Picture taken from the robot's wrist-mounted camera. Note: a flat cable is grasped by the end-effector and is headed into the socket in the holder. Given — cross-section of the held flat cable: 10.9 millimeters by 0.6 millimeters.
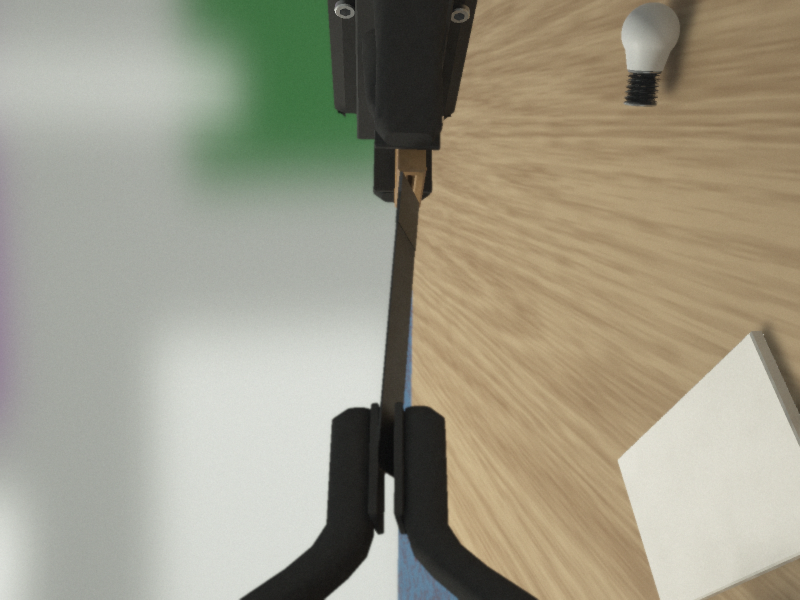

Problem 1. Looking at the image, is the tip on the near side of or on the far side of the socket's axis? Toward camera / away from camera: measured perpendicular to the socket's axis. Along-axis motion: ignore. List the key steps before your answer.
Tip at [409, 187], socket at [409, 191]
Gap along the axis ≈ 1.5 mm
Pushed straight in, it lands at [409, 180]
Its miss has a component of 10.5 px to the near side
Scale that way ≈ 2.58 px/mm
Offset = 10.5 / 2.58 = 4.1 mm
So: near side
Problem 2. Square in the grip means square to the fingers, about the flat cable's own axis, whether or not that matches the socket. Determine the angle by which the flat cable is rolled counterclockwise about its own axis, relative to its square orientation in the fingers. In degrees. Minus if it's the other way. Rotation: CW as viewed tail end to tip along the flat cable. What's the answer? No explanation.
+12
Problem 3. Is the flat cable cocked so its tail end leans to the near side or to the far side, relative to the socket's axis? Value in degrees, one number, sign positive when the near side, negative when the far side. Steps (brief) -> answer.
Tip at [409, 187]
50 mm back along its center line: [387, 465]
If it were straight, that would be at [408, 469]
The difference has a component of 2.4 px to the near side
At about 0.75 px/mm, that's 2.4 / 0.75 = 3.2 mm
Its tail end leans asin(3.2 / 50) = 4° that way, so its tip points to the far side
So: +4
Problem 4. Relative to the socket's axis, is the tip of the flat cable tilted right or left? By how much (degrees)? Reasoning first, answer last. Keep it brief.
Tip at [409, 187]
50 mm back along its center line: [387, 465]
If it were straight, that would be at [408, 469]
The difference has a component of 20.9 px left
At about 6.36 px/mm, that's 20.9 / 6.36 = 3.3 mm
Its tail end leans asin(3.3 / 50) = 4° that way, so its tip points right
So: 4° right
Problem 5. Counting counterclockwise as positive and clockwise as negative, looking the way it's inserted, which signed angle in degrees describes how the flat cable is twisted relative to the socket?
19°
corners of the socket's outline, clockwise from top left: [407, 175], [415, 176], [411, 205], [404, 205]
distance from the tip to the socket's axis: 4.1 mm
